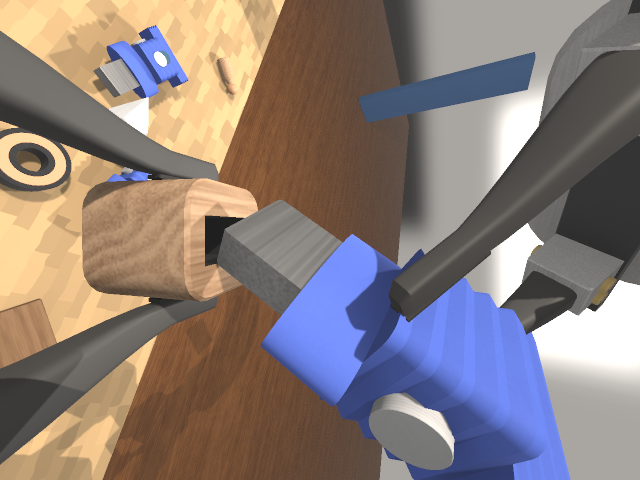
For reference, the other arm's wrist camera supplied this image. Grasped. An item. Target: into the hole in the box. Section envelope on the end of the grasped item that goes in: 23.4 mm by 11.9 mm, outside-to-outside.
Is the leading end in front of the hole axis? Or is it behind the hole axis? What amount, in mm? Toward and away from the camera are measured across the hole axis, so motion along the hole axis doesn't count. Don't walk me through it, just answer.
0 mm

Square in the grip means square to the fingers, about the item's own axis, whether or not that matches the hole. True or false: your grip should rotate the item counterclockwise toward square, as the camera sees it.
True

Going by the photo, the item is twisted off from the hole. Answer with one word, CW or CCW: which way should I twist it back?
CW

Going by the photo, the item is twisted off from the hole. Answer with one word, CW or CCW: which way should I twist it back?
CW

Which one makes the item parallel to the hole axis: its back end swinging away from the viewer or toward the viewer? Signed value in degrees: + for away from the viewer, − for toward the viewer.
-1

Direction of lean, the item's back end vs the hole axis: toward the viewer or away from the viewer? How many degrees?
1° away

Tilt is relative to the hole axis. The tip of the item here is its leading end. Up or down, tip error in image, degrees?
Up 34°

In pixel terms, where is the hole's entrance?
[231, 238]

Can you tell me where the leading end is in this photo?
[250, 227]

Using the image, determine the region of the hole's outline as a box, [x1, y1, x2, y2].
[205, 215, 250, 266]

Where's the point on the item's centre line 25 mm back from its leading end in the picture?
[322, 282]

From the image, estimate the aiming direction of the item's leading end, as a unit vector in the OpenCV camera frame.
[-0.80, -0.57, 0.18]

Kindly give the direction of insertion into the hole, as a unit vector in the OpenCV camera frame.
[-0.97, -0.02, 0.22]

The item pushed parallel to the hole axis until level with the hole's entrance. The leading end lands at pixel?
[230, 227]

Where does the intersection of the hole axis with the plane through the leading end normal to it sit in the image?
[250, 239]
